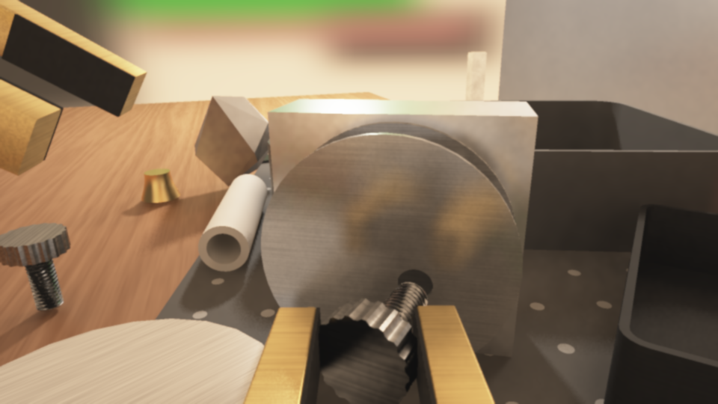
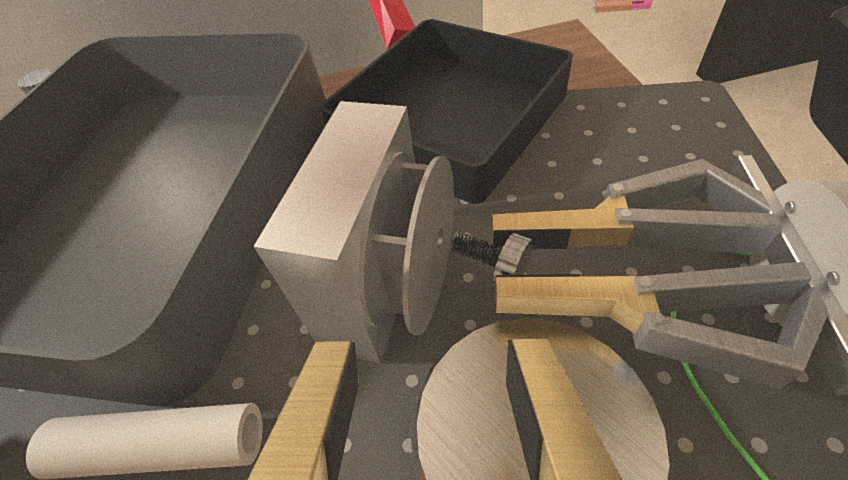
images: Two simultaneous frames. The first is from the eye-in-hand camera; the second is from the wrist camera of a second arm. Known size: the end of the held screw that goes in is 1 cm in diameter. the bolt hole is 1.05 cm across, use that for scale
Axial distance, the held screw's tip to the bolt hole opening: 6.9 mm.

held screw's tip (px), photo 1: [411, 297]
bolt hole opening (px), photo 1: [414, 285]
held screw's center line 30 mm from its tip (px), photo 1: [362, 359]
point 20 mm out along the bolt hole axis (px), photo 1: [406, 324]
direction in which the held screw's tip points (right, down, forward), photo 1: [0.46, -0.30, 0.84]
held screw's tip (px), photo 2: [454, 240]
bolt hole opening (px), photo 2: [440, 238]
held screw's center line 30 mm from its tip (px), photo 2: [518, 264]
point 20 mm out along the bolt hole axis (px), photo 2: [484, 245]
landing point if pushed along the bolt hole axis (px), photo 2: [440, 238]
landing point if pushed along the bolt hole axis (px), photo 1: [414, 285]
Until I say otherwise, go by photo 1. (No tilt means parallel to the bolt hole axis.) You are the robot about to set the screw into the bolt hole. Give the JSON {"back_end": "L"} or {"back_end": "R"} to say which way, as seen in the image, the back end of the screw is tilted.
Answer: {"back_end": "L"}
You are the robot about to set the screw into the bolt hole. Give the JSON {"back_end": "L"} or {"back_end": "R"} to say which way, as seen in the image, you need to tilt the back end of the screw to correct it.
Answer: {"back_end": "R"}
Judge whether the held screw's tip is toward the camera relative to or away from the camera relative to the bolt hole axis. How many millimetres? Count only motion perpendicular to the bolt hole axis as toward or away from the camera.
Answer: toward, 0.2 mm
